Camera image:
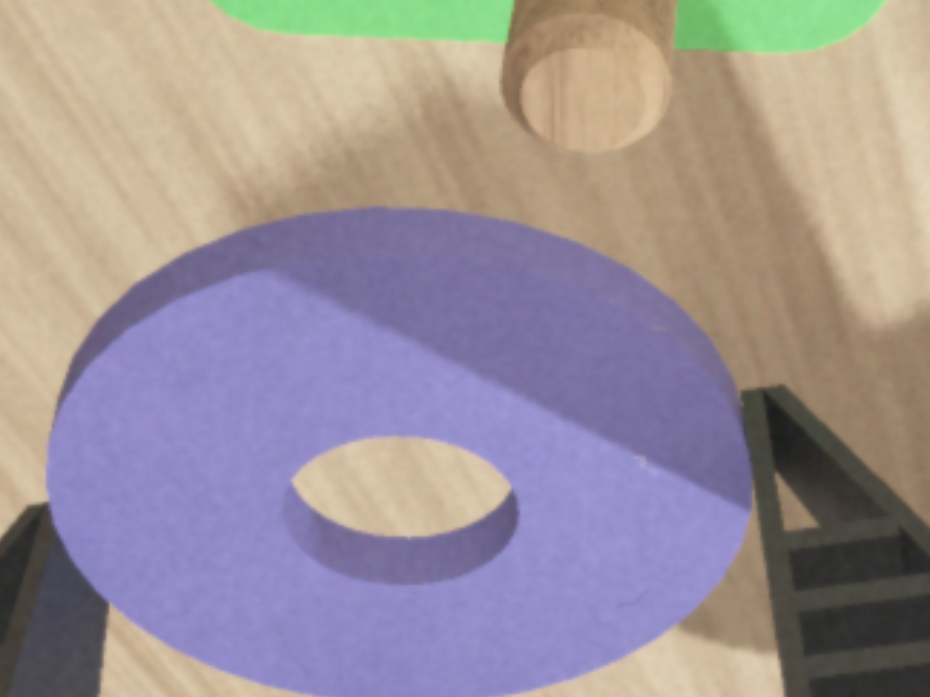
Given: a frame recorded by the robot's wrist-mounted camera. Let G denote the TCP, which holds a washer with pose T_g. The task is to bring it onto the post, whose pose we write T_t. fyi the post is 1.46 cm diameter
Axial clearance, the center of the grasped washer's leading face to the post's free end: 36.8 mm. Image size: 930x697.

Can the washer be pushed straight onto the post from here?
Not yet. Swing the washer's back end 7° left, pivoting on its leading end. Move the washer 10 mm right and 7 mm to the near side. Then slide it straight on.

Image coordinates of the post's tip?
[583, 100]

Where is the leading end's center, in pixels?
[402, 465]

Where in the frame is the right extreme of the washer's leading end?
[736, 488]

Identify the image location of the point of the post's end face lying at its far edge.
[573, 149]

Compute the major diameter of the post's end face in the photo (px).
125 px

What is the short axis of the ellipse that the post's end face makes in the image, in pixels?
101 px

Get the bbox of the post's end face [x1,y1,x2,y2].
[521, 48, 645, 149]

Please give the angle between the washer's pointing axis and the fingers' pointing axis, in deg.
0°

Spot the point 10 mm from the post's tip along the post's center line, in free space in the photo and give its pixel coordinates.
[573, 176]

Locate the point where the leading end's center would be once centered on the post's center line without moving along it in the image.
[543, 421]

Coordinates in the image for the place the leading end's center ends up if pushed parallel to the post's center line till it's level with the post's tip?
[463, 149]
